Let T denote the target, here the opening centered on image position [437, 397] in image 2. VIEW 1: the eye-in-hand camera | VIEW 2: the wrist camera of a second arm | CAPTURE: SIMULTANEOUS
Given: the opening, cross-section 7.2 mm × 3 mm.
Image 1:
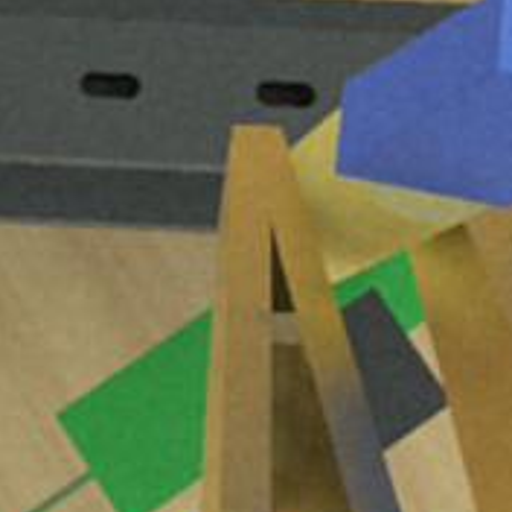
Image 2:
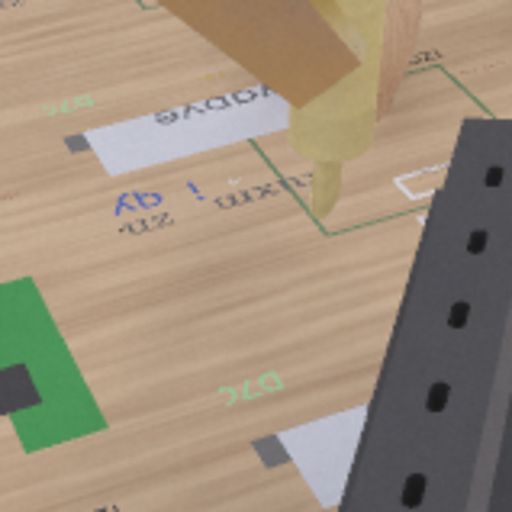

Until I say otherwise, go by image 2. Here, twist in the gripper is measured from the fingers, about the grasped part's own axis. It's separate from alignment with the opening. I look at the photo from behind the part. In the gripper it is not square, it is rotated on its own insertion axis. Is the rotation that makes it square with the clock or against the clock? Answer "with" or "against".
against
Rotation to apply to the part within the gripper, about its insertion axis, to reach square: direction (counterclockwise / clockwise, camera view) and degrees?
counterclockwise, 8°
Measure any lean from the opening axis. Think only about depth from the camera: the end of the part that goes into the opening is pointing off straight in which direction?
Away from the camera
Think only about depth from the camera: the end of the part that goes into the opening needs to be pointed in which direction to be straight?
Toward the camera
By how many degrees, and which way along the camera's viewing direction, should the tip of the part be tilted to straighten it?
2° toward the camera
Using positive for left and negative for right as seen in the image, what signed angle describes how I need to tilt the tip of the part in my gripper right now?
-7°
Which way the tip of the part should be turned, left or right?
It should be turned to the right.
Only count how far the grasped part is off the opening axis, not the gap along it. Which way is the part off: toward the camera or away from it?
Away from the camera, 9.2 mm.
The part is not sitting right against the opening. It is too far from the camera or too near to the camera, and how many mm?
Too far from the camera, by 9.2 mm.
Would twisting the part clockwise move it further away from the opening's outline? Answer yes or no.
Yes
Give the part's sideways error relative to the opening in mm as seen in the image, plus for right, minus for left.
-15.0 mm
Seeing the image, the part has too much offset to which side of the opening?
The left
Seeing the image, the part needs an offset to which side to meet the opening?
The right
